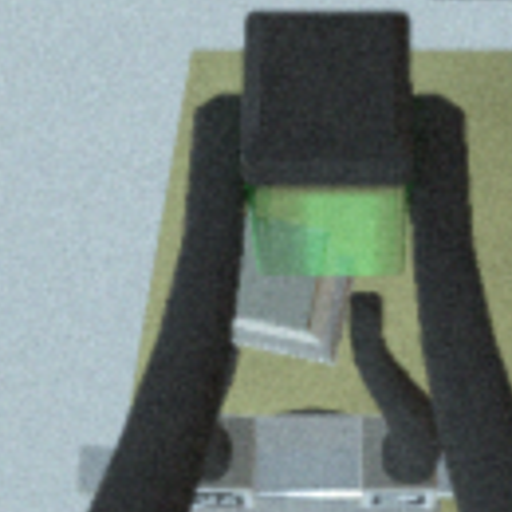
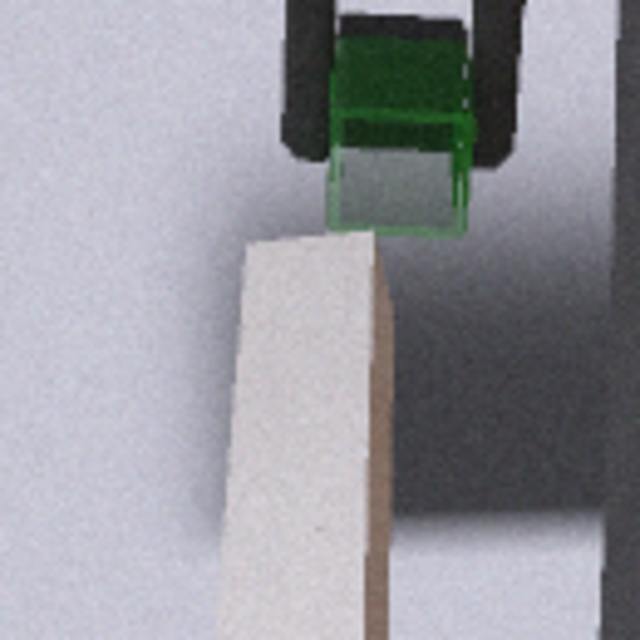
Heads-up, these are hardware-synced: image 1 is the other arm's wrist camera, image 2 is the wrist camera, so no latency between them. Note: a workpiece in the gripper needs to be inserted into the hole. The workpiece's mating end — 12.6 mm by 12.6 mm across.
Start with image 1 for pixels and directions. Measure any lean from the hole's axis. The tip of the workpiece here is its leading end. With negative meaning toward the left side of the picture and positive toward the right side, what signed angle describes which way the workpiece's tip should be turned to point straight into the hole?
+2°

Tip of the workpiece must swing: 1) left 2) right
2

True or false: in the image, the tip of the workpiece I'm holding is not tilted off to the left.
False

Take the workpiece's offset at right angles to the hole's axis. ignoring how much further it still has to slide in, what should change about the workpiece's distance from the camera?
make it closer

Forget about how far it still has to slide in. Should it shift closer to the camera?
Yes

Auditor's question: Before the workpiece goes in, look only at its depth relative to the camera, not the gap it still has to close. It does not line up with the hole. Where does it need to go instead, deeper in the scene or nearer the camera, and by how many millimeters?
Nearer the camera, 2.1 mm

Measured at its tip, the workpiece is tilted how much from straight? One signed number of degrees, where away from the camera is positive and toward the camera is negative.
-18°

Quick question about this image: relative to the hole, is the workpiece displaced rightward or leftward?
It's displaced leftward.

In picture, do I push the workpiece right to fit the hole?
Yes
